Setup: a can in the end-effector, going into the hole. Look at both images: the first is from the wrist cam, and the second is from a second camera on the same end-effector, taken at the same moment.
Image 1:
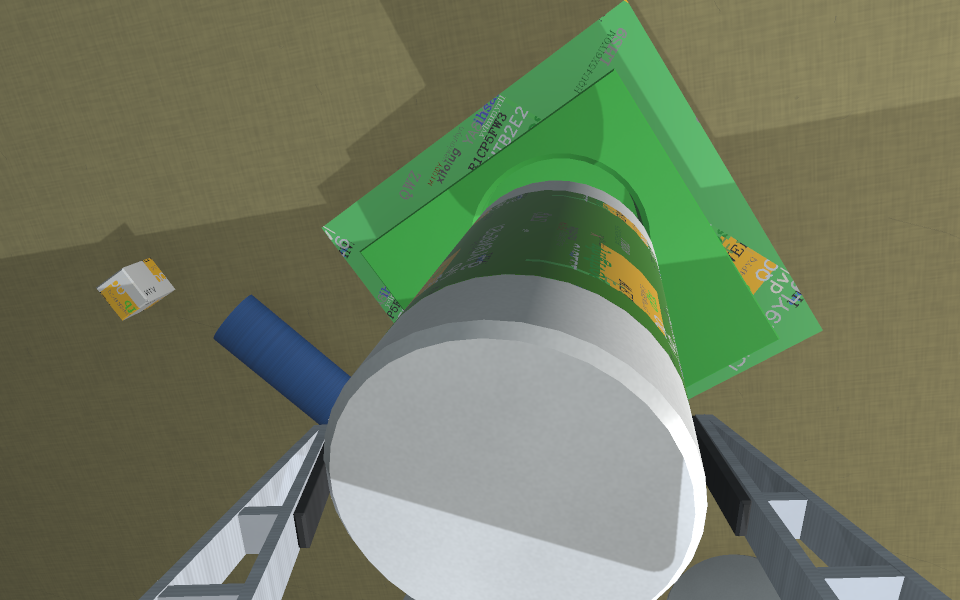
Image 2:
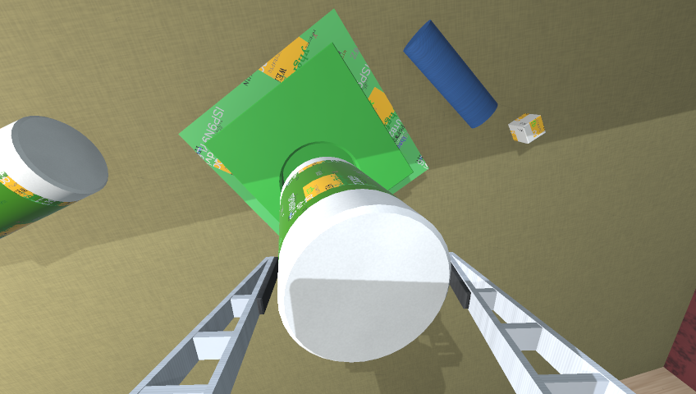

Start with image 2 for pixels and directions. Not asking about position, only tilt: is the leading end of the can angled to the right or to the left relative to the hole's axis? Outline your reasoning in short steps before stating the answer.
Leading end at (326, 201)
50 mm back along its center line: (340, 229)
If it were straight, that would be at (334, 236)
The difference has a component of 7.0 px to the right
At about 1.87 px/mm, that's 7.0 / 1.87 = 3.7 mm
Its tail end leans asin(3.7 / 50) = 4° that way, so its leading end points to the left
Answer: Left
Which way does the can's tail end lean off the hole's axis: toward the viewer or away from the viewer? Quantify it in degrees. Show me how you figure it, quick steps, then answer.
If it were straight, the can would be seen about 23° from end-on
It's seen about 20° from end-on
Its tail end leans 23 - 20 = 3° toward the viewer, so its leading end points away from the viewer
Answer: 3° toward
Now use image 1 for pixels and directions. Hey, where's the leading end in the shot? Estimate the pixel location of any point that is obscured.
(556, 276)
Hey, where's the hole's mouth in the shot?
(558, 244)
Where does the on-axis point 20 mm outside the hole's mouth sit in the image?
(557, 257)
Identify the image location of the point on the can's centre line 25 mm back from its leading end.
(549, 306)
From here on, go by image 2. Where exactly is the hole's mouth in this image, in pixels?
(321, 182)
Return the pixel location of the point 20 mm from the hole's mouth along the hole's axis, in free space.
(323, 190)
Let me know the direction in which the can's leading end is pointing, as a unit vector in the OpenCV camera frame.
[-0.22, -0.29, 0.93]
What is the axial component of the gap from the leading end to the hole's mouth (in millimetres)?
42.5
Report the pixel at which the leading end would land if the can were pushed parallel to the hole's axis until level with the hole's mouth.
(321, 182)
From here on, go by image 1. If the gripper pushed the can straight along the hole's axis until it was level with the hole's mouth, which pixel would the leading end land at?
(558, 246)
